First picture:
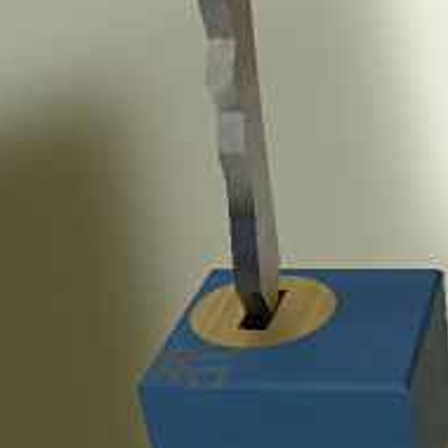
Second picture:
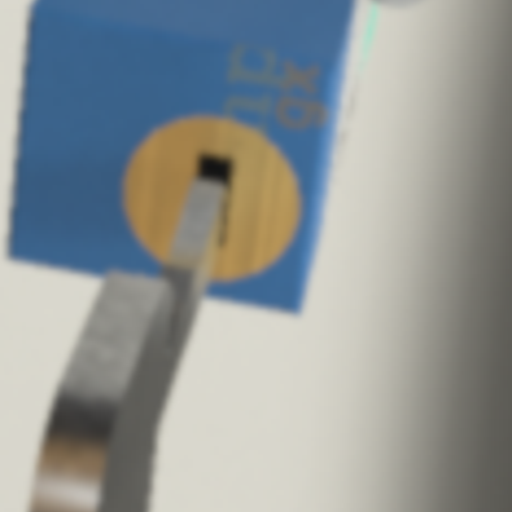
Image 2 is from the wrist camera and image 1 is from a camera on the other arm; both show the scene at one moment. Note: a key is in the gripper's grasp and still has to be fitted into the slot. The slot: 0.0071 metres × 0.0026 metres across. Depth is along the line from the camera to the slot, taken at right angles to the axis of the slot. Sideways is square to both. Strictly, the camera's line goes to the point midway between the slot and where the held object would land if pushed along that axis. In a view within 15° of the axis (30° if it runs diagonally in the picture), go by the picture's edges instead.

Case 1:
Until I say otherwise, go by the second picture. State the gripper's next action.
It's lined up and straight, so push it straight in.
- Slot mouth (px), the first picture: (262, 309)
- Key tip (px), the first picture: (262, 308)
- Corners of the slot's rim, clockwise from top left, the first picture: (258, 290), (287, 290), (266, 330), (236, 329)
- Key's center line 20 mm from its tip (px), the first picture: (232, 82)
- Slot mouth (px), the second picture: (211, 199)
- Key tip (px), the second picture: (210, 200)
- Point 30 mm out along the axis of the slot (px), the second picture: (133, 414)
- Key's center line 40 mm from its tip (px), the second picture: (99, 507)
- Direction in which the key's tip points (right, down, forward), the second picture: [-0.01, -0.26, 0.96]
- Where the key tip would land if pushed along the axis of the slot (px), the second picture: (211, 199)
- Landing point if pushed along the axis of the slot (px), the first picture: (262, 309)

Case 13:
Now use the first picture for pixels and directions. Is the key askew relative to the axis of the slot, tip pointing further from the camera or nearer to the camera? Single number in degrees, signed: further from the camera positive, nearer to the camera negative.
0

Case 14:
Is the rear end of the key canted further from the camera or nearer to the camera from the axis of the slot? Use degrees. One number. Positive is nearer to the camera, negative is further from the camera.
0
